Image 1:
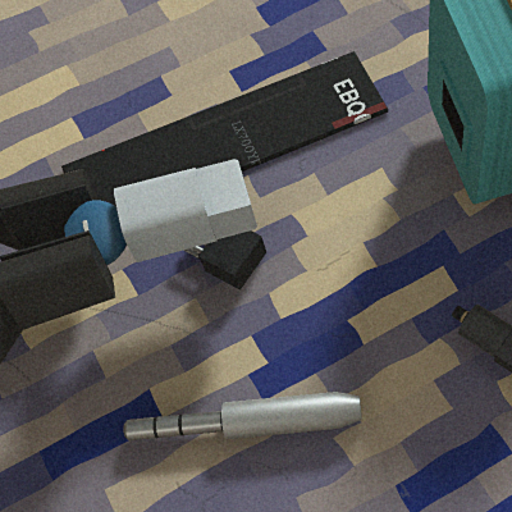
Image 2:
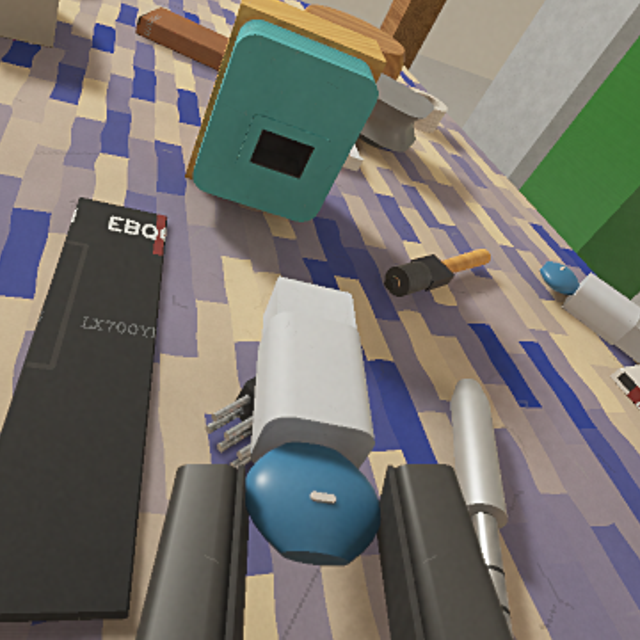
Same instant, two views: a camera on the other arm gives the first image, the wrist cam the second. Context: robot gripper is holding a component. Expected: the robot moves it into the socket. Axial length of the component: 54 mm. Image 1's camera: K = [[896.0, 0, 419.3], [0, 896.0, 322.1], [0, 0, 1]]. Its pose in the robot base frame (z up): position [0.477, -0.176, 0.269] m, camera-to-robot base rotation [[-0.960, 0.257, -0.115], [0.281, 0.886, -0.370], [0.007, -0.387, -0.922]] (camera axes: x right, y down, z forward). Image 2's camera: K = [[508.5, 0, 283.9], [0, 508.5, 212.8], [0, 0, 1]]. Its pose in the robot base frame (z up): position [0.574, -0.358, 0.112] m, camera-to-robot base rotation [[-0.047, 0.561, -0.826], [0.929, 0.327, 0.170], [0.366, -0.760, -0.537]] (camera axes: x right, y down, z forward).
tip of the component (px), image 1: (247, 193)
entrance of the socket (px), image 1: (452, 115)
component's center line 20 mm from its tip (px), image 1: (182, 210)
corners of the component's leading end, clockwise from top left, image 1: (238, 160), (245, 183), (257, 226), (250, 204)
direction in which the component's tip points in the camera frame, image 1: [0.95, -0.28, 0.14]
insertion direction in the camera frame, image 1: [0.95, -0.30, 0.13]
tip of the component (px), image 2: (306, 302)
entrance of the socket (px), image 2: (281, 154)
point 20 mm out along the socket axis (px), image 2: (281, 185)
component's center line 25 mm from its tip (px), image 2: (309, 392)
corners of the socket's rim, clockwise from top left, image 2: (263, 130), (313, 148), (299, 177), (250, 161)
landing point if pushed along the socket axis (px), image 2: (300, 161)
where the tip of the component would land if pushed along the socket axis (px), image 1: (460, 132)
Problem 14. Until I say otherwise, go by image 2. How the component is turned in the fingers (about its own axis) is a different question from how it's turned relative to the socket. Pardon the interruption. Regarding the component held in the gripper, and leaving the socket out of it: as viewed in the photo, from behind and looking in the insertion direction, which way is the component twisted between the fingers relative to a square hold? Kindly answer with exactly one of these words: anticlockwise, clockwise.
clockwise
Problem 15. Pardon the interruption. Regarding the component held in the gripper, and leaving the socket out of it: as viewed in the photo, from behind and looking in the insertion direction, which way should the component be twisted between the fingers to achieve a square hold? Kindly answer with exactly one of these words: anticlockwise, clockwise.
anticlockwise
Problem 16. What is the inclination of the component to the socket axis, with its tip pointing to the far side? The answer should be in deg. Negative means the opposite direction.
1
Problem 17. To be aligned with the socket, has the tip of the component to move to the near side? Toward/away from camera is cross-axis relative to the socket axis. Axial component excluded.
yes
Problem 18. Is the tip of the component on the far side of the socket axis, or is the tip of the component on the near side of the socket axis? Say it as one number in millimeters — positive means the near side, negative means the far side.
-2.6
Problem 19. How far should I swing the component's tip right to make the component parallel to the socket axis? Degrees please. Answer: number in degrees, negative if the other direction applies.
-1
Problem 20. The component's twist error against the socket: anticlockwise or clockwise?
The twist error is anticlockwise.
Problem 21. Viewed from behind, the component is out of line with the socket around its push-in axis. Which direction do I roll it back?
Clockwise
